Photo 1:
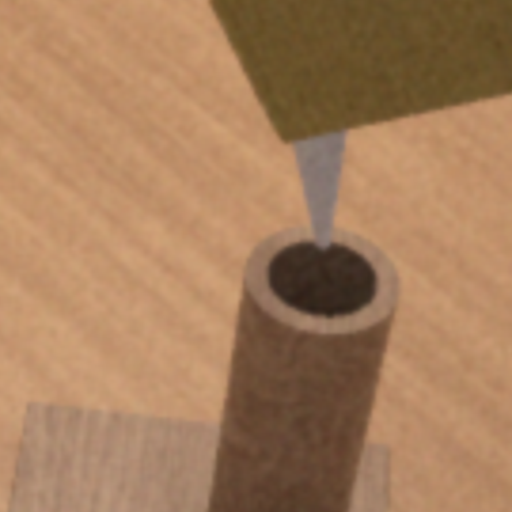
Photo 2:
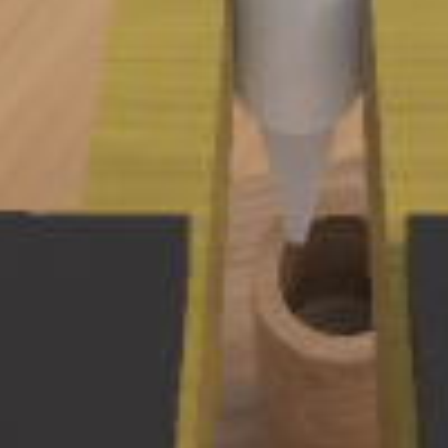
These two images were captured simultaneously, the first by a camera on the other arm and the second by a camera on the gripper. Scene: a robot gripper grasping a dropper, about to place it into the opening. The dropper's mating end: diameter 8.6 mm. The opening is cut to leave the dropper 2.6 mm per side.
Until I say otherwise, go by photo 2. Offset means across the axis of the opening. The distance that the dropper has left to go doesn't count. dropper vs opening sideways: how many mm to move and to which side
4.8 mm, right

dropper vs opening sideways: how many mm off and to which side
4.8 mm, left

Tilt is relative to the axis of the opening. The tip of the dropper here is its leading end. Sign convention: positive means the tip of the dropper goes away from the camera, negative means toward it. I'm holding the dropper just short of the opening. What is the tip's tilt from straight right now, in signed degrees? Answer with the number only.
-10.2

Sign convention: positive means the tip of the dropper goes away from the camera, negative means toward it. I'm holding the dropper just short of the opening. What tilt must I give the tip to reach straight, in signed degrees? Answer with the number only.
10.2
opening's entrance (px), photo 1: (322, 278)
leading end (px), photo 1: (323, 243)
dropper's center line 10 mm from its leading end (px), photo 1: (320, 175)
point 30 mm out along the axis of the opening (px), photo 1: (360, 83)
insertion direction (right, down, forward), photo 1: [-0.04, 0.64, 0.76]
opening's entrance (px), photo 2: (343, 274)
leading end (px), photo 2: (297, 236)
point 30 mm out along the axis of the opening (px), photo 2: (351, 151)
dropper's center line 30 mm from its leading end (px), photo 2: (298, 48)
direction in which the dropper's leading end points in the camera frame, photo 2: [0.02, 0.68, 0.73]
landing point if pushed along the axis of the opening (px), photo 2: (297, 273)
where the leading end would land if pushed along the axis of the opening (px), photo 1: (311, 303)

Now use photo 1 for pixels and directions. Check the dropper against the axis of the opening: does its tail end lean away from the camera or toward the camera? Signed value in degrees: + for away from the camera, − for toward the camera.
1.3
